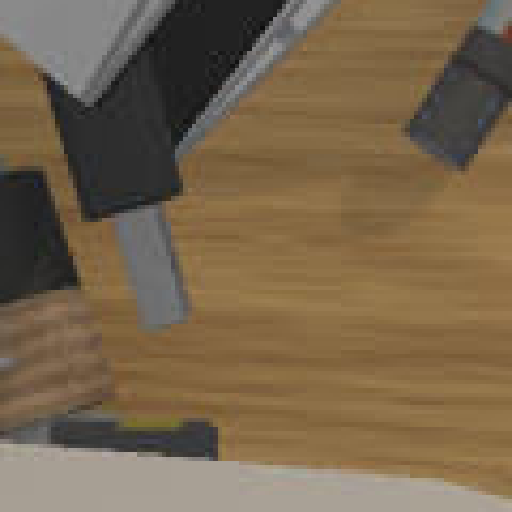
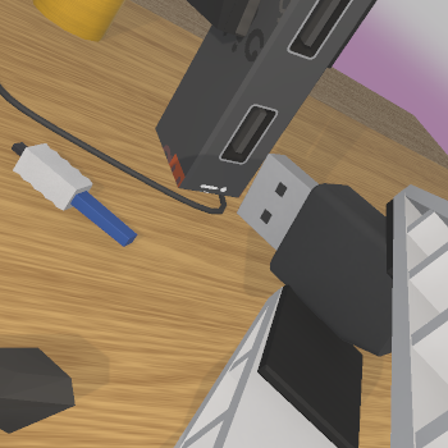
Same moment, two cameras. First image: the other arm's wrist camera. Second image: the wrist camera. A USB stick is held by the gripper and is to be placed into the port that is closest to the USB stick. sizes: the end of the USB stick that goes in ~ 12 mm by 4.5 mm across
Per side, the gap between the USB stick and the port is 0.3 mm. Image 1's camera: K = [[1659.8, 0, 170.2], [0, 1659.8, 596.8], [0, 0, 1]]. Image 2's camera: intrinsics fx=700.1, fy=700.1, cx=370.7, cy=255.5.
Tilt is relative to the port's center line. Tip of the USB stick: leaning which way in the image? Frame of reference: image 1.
Right
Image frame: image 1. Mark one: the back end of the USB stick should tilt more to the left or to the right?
right
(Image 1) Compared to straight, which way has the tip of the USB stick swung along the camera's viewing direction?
Away from the camera
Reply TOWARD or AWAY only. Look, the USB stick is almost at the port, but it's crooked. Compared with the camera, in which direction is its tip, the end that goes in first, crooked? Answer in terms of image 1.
AWAY
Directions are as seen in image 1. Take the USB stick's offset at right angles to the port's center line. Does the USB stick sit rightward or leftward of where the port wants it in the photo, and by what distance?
Rightward, 2.5 mm
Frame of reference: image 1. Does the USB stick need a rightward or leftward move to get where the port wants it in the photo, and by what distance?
Leftward, 2.5 mm
